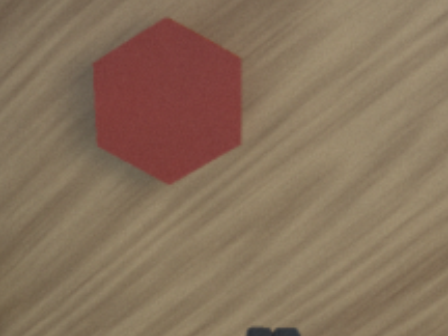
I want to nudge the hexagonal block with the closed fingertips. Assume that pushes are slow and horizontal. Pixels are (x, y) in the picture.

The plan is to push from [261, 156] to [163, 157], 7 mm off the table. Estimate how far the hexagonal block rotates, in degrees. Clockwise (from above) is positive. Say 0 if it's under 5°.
35
